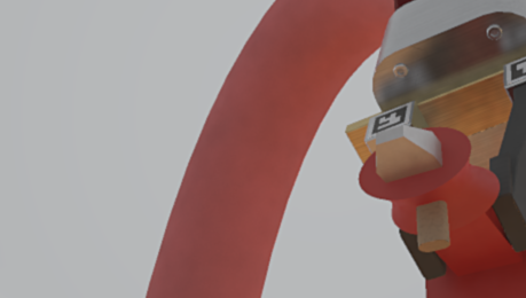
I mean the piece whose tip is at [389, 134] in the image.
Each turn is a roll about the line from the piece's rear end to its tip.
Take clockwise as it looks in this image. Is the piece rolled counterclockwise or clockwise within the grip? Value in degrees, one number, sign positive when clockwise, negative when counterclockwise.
4.6
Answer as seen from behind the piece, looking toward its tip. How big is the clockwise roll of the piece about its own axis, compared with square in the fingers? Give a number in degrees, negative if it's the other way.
-4.6
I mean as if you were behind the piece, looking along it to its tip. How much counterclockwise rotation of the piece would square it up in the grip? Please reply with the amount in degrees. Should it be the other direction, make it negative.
-4.6
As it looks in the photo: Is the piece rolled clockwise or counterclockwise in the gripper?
Clockwise
